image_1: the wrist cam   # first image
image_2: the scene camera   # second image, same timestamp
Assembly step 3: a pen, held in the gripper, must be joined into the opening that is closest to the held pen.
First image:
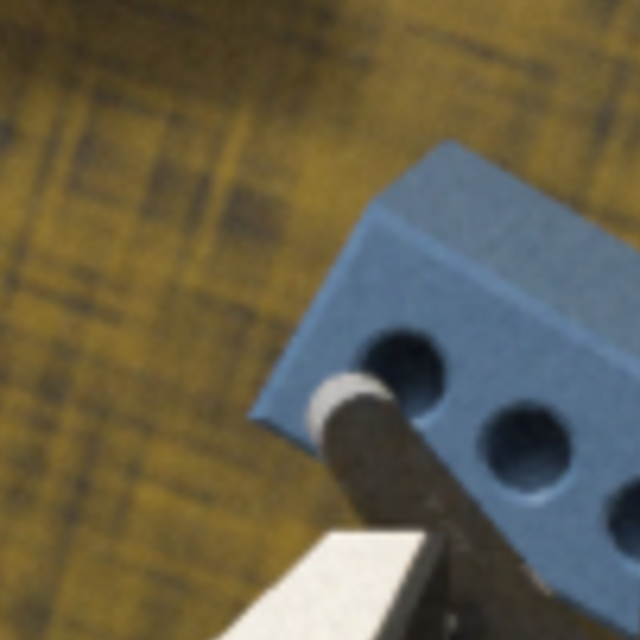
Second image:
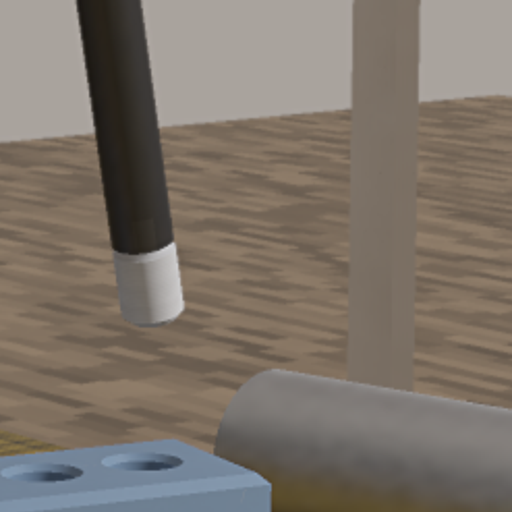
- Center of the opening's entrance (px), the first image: x=402, y=378
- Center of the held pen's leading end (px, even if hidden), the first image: x=349, y=416
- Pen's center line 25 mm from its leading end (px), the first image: x=395, y=481
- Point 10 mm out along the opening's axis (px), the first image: x=386, y=401
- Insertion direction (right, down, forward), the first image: [0.00, -0.18, 0.98]
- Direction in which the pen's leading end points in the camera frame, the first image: [-0.28, -0.16, 0.95]
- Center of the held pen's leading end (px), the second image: x=153, y=318
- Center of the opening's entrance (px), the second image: x=142, y=461
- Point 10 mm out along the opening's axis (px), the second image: x=143, y=374
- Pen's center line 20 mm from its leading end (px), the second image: x=130, y=154
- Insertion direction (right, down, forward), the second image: [-0.01, 0.99, 0.14]
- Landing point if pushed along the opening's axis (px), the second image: x=152, y=458
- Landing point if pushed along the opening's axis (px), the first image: x=378, y=378
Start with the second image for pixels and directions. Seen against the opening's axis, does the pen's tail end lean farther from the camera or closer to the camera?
Closer
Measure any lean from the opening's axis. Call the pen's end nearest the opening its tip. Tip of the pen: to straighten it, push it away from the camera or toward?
Toward
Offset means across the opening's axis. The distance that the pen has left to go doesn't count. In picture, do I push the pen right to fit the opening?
No
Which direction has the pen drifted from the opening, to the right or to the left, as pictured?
It has drifted to the right.
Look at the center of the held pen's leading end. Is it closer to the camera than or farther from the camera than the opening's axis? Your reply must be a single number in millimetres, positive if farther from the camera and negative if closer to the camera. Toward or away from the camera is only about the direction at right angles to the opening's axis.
2
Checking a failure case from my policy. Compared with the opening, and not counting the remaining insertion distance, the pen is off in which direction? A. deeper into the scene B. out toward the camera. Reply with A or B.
A
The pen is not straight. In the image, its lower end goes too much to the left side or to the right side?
right
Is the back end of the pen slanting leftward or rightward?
It slants leftward.
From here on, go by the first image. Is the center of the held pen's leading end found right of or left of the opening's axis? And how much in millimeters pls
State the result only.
2 mm left
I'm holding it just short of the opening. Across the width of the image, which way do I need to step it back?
To the right.
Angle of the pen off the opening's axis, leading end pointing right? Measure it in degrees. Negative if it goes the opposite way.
-16.0
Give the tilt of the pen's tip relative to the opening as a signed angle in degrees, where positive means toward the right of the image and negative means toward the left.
-16.0°
